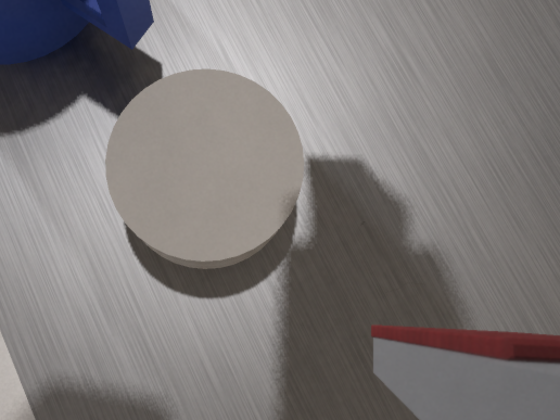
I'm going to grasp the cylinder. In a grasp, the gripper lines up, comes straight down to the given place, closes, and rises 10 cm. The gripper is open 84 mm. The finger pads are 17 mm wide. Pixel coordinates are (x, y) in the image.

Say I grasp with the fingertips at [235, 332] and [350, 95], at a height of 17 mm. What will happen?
It slips out as the fingers close.
